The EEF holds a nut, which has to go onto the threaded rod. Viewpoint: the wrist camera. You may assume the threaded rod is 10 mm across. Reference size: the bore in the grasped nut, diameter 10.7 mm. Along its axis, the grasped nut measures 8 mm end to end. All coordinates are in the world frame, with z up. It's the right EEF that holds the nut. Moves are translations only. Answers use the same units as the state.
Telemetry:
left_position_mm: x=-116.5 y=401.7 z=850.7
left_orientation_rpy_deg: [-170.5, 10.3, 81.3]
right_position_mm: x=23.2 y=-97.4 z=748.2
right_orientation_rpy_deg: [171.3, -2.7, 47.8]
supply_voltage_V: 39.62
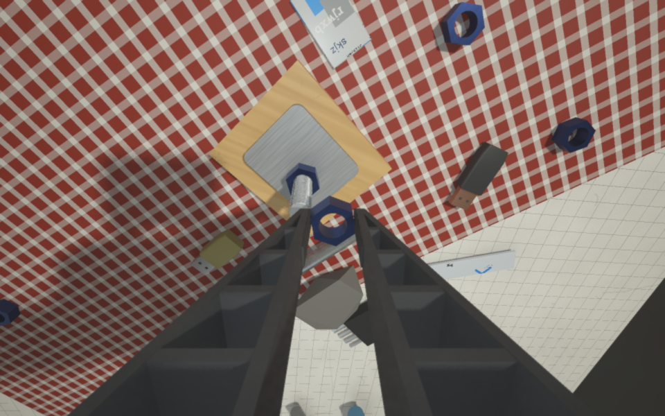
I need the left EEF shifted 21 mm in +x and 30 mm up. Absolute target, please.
x=-95.5 y=401.7 z=880.7

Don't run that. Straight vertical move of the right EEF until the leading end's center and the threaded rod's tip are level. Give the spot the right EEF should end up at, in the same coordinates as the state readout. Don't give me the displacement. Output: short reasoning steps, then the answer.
Now at x=23.2 y=-97.4 z=748.2
Move by x=0.0 y=0.0 z=-9.7
x: 23.2 + 0.0 = 23.2
y: -97.4 + 0.0 = -97.4
z: 748.2 - 9.7 = 738.5
So: x=23.2 y=-97.4 z=738.5

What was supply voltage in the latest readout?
39.62 V
